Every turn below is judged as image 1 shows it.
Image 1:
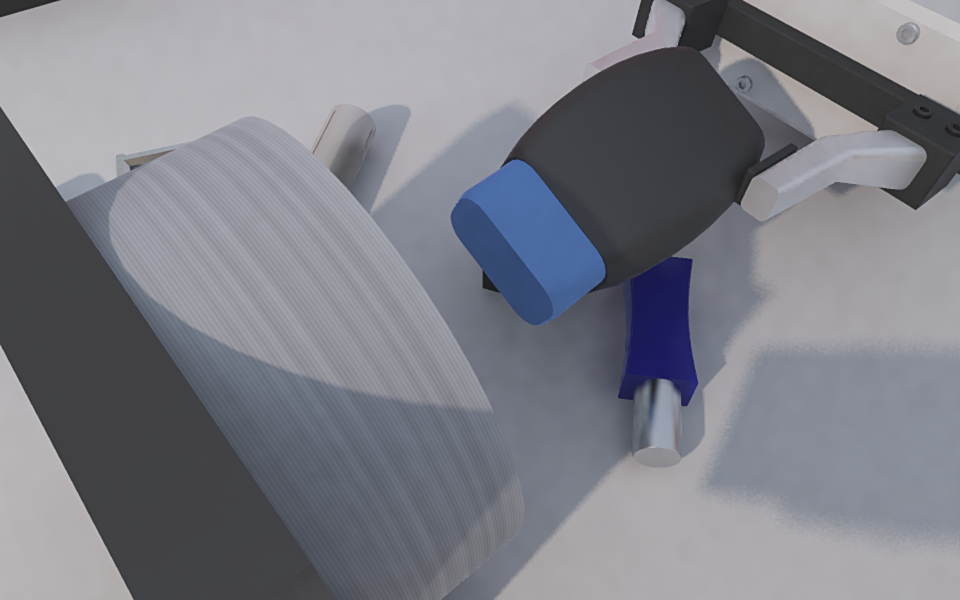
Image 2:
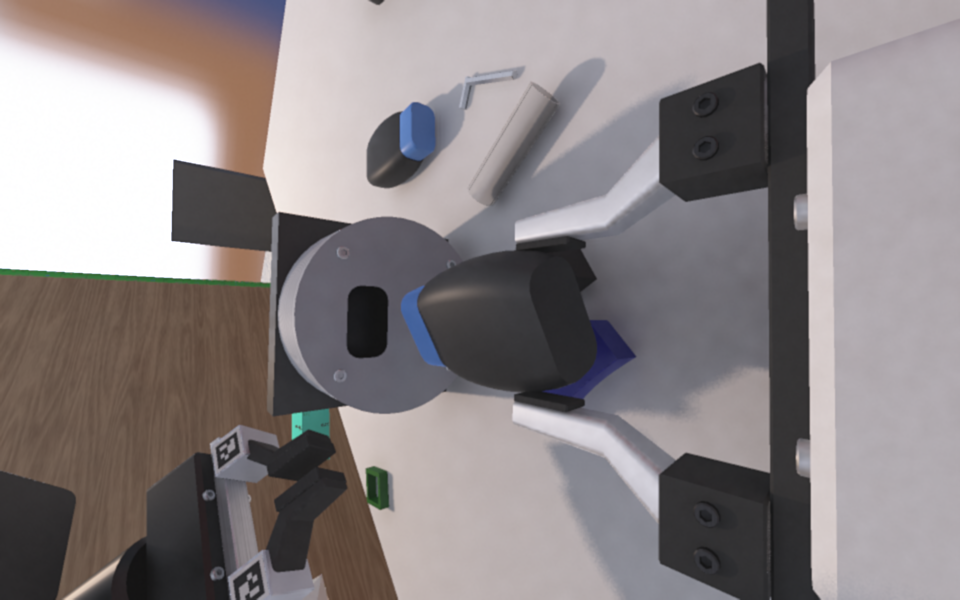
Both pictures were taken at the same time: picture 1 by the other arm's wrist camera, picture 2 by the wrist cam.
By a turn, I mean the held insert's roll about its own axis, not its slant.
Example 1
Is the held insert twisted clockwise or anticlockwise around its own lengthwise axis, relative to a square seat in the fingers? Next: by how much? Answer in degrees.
clockwise, 26 deg
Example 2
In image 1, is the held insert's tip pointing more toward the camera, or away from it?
toward
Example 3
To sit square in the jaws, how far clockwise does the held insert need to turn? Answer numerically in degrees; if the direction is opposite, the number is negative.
-26
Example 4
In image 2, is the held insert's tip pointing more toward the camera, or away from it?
away
